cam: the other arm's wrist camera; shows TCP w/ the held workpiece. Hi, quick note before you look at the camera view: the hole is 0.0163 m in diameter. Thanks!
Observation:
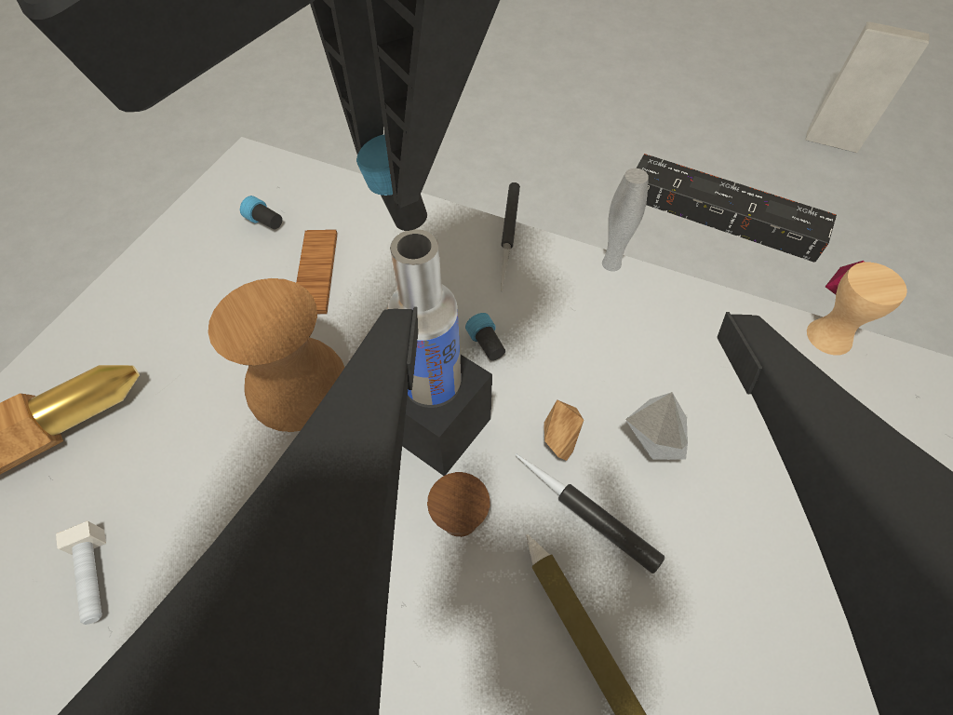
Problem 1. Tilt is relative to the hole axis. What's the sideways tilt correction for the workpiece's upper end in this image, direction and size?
Right, 12°

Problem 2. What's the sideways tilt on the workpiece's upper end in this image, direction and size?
Left, 12°

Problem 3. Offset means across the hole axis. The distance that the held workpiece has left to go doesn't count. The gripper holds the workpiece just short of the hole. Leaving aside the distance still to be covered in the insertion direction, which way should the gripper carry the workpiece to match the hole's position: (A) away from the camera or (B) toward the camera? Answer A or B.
A

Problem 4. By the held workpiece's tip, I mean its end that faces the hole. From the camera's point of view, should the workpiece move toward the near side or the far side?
Toward the far side.
